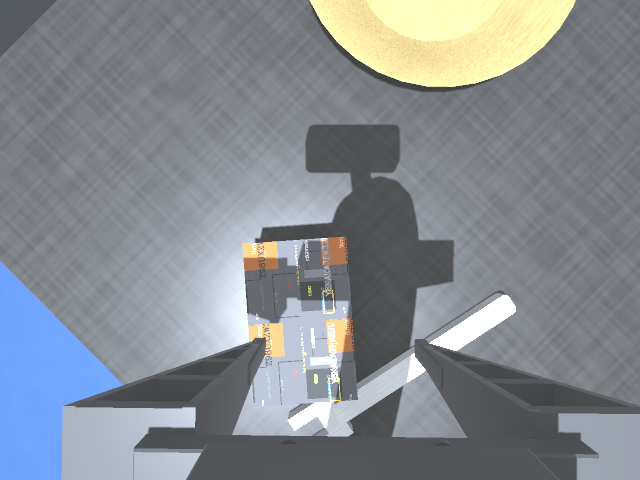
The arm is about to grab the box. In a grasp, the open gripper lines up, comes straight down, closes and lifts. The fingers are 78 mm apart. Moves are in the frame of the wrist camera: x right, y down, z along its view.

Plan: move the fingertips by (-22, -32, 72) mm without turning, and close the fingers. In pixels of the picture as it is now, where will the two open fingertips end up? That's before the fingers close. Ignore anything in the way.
(254, 271) and (356, 272)

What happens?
It's held firmly, and lifts cleanly.

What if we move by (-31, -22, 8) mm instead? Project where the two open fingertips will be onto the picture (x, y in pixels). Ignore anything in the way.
(212, 301) and (353, 302)

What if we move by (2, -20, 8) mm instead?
(271, 304) and (412, 305)

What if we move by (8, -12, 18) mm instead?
(285, 315) and (418, 316)

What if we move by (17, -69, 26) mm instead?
(301, 218) and (428, 219)

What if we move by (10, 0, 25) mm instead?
(288, 331) and (417, 333)

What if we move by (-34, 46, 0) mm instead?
(202, 433) and (350, 434)

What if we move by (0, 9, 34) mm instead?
(275, 341) and (397, 342)

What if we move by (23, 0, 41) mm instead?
(311, 324) and (429, 325)
